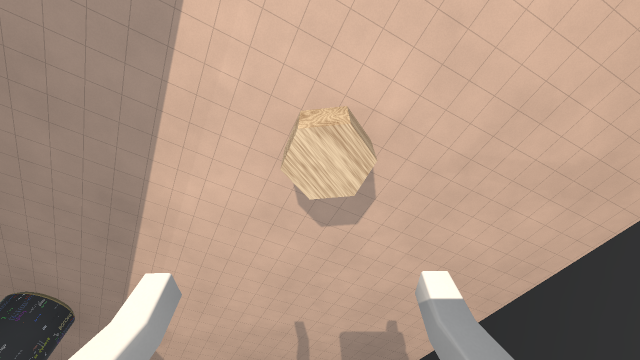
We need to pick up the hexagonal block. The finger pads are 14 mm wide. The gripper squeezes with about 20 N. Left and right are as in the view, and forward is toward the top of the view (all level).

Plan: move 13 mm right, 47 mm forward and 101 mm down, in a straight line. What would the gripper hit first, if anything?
Nothing

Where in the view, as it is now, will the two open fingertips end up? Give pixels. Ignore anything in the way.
[247, 78] and [406, 76]
